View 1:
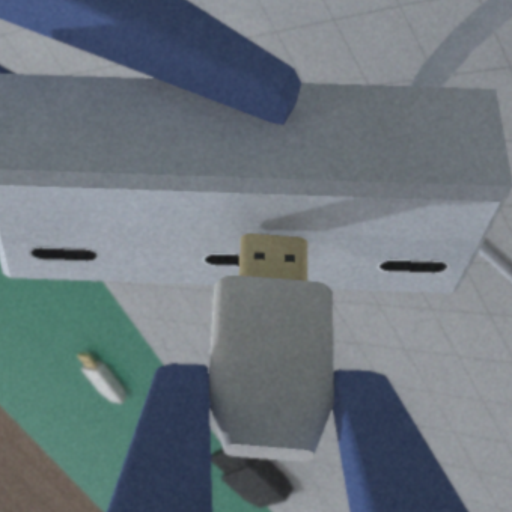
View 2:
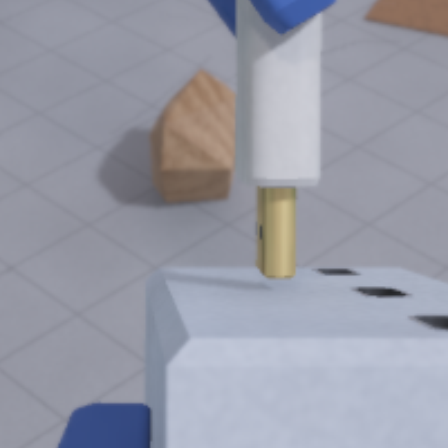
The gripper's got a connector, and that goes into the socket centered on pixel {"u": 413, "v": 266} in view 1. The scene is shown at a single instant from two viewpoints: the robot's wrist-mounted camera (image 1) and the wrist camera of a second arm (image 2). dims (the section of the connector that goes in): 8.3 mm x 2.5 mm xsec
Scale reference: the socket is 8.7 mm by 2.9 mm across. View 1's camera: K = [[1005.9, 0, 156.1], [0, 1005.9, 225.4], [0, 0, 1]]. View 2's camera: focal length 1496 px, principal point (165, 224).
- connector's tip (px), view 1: (274, 239)
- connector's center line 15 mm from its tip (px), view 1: (271, 349)
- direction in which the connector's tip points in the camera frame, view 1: [0.08, -0.84, 0.53]
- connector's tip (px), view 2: (275, 273)
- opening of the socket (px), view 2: (336, 272)
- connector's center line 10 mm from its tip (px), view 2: (276, 142)
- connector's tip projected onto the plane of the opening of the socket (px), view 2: (275, 288)
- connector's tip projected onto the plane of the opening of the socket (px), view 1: (273, 231)

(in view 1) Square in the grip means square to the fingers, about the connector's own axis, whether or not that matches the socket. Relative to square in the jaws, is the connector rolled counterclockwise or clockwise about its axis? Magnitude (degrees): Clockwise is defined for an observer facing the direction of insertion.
0.5 deg clockwise

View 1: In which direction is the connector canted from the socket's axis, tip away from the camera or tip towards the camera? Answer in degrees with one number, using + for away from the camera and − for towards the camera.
0.6

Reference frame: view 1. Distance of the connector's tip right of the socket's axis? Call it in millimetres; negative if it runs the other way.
-17.1

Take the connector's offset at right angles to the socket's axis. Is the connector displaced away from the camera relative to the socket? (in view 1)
No

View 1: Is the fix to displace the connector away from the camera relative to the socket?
Yes

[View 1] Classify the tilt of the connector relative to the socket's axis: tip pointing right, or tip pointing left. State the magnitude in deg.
2.4 deg right
